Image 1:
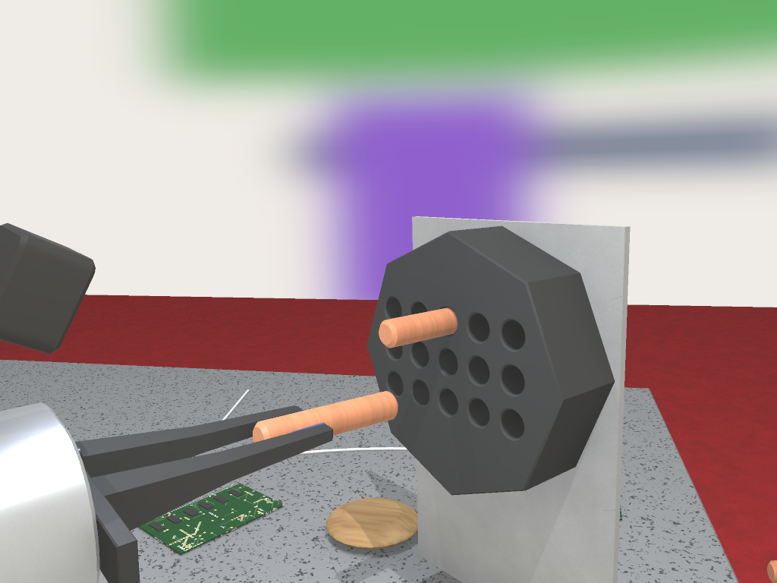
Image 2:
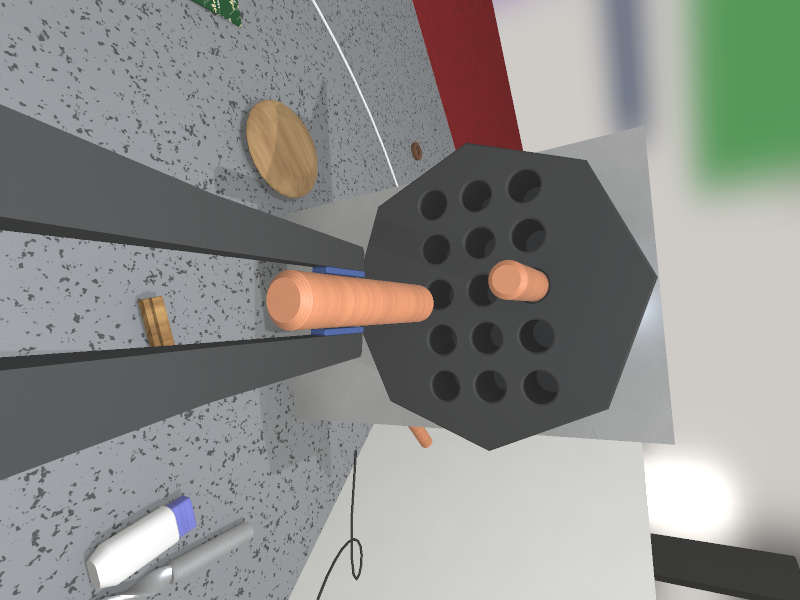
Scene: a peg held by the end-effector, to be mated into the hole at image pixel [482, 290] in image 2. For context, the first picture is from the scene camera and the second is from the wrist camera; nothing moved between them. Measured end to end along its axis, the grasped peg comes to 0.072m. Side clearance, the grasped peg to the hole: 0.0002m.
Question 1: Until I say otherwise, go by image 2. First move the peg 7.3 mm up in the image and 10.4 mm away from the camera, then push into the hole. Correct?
Not yet. That move goes the wrong way. Shift the peg 7.3 mm up in the image and 10.4 mm toward the camera. Then slide it straight in.
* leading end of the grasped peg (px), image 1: (391, 404)
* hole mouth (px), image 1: (447, 362)
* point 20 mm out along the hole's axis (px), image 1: (418, 369)
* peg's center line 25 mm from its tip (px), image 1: (349, 415)
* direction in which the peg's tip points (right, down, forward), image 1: [0.77, -0.09, 0.63]
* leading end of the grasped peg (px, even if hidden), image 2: (418, 303)
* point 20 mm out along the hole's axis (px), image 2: (467, 288)
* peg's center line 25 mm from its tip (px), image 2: (386, 302)
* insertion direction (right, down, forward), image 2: [0.48, 0.01, 0.88]
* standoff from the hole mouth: 43.0 mm
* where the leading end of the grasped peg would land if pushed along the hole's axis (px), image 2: (459, 304)
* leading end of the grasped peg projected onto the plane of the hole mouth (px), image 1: (454, 385)

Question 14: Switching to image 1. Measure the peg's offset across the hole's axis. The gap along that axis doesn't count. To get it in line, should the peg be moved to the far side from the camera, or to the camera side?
To the far side from the camera, 0.8 mm.

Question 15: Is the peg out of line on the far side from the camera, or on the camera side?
On the camera side, 0.8 mm.
